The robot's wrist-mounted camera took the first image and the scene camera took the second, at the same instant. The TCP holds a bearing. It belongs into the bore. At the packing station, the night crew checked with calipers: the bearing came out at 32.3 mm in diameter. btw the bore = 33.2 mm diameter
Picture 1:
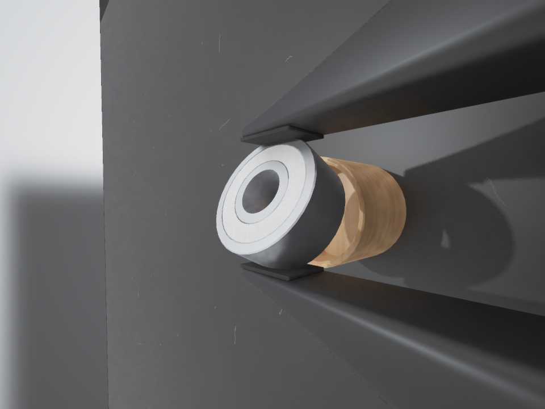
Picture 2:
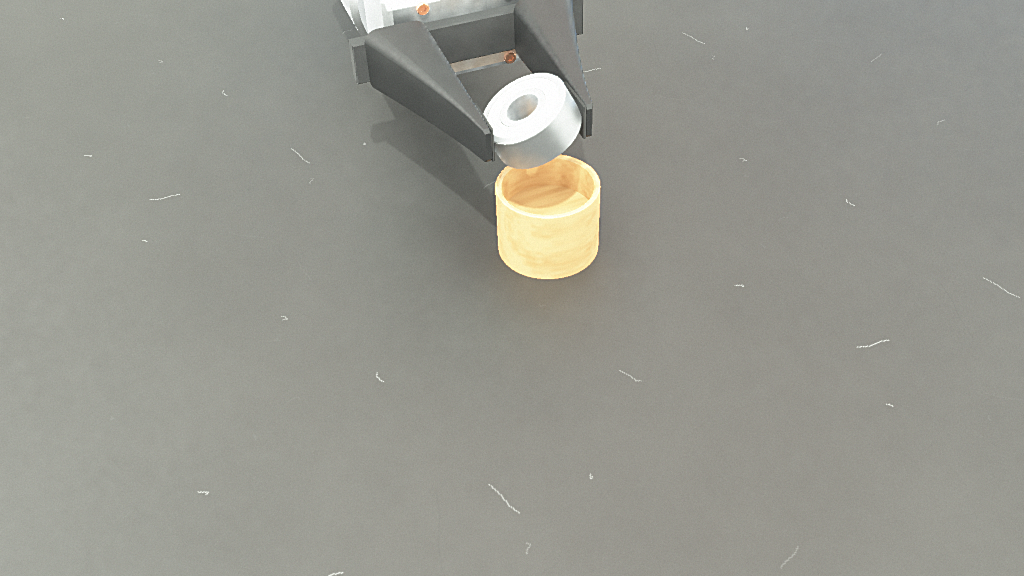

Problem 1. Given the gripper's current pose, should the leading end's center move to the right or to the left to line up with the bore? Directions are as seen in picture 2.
Right
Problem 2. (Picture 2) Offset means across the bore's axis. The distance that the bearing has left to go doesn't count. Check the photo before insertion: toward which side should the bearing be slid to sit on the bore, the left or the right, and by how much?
The right, 2.8 mm
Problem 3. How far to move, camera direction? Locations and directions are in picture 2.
6.1 mm toward the camera.
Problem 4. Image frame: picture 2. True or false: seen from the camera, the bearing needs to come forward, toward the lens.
True
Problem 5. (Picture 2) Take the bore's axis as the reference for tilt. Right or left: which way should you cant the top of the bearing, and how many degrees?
Right, 25 degrees
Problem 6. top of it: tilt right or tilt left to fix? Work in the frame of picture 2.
right
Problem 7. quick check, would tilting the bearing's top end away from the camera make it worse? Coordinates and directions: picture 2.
no
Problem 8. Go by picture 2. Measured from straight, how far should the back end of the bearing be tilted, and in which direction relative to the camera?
8°, away from the camera
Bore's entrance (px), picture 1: (313, 212)
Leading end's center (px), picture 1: (291, 213)
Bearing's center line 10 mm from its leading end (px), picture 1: (268, 197)
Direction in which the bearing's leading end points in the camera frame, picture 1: [0.63, 0.44, 0.64]
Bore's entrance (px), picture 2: (547, 184)
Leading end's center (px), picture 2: (539, 133)
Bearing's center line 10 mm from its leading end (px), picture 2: (526, 114)
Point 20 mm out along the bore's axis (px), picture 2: (547, 137)
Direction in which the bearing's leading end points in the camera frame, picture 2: [0.46, 0.57, 0.68]
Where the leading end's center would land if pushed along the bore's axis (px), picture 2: (539, 173)
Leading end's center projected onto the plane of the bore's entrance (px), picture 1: (330, 211)
